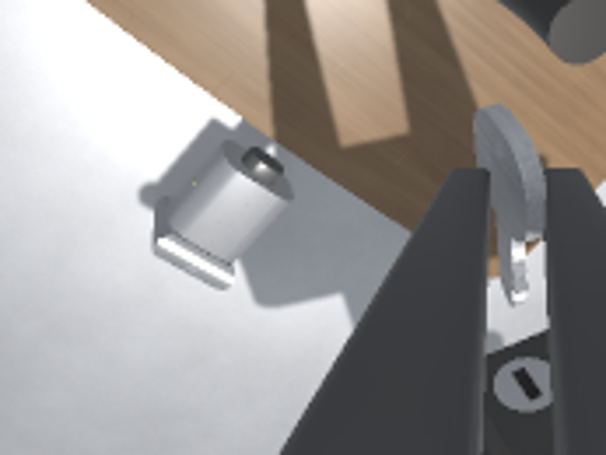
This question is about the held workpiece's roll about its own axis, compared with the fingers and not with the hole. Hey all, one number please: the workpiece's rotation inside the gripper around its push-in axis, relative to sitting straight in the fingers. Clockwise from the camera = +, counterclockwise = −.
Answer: -24.6°

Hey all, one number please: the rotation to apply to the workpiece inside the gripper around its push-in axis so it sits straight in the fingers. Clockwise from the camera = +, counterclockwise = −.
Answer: 24.6°

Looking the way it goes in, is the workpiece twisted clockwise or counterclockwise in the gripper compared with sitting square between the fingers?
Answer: It's twisted counterclockwise in the gripper.

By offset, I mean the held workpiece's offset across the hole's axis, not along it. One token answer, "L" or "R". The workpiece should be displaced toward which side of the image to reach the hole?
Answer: R
